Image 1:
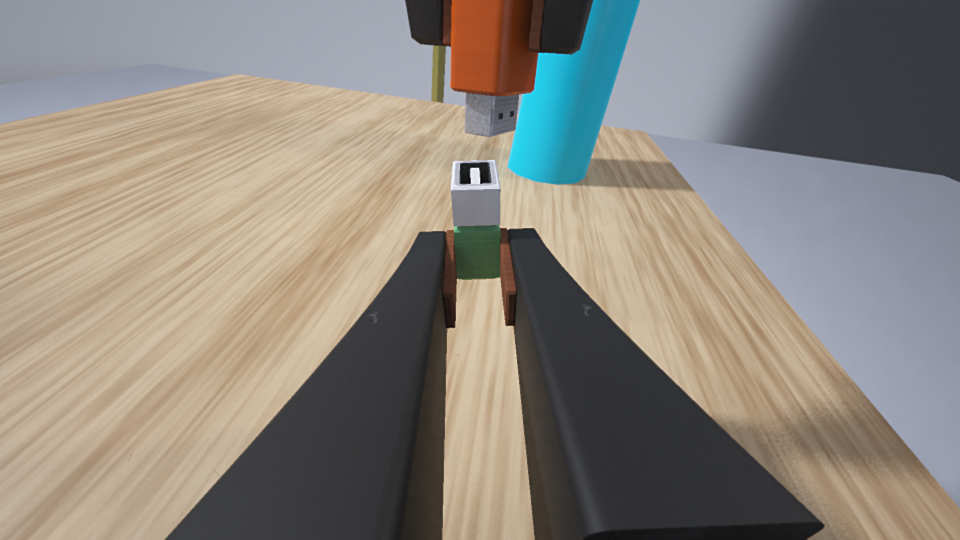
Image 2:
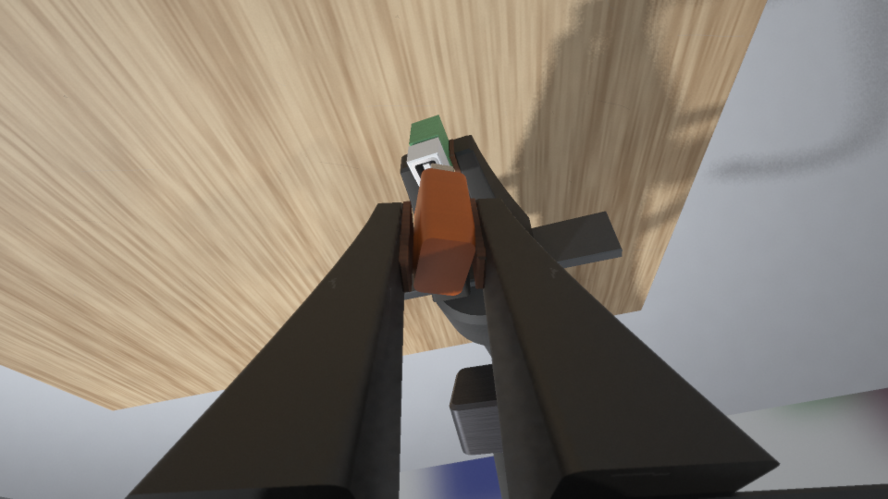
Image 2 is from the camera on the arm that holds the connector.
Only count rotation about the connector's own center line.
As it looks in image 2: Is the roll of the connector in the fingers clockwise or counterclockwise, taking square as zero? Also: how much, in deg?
13° clockwise

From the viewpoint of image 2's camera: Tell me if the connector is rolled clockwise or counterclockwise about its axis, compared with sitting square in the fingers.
Clockwise

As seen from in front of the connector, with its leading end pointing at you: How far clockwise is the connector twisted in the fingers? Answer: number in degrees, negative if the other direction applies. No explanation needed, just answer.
-13

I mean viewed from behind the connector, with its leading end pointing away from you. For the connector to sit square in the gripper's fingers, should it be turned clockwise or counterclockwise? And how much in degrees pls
13° counterclockwise
